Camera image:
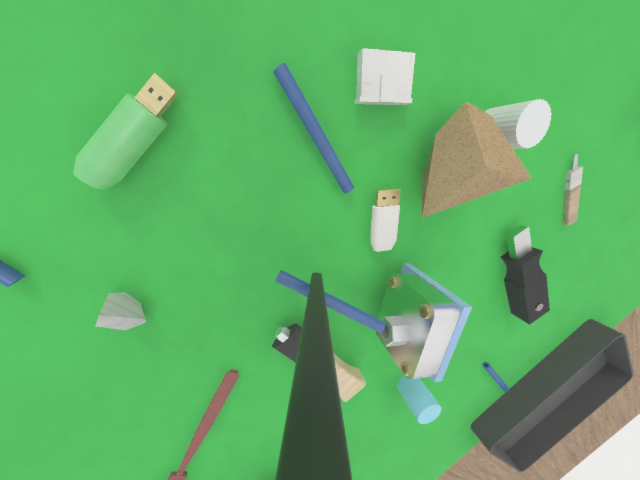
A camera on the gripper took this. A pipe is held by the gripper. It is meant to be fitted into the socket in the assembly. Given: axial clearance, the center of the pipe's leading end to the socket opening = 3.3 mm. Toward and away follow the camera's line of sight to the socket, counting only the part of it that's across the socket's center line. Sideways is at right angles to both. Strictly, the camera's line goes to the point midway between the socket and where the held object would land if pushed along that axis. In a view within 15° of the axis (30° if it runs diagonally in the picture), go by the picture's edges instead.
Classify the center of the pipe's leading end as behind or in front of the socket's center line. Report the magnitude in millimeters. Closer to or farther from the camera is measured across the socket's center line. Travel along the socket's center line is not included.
2.4 mm in front
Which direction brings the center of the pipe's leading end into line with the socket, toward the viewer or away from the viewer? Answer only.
Away
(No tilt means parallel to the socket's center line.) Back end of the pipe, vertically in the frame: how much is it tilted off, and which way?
26°, up
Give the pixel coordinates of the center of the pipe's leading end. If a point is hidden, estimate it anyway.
(381, 326)
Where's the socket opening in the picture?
(385, 331)
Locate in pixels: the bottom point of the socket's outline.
(386, 338)
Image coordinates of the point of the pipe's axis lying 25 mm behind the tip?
(342, 307)
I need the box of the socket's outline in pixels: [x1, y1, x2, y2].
[381, 324, 388, 338]
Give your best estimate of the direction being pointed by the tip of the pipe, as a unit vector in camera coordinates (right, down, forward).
[0.86, 0.47, 0.17]
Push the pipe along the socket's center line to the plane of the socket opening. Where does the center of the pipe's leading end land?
(386, 326)
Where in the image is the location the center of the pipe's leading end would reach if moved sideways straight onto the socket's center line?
(379, 331)
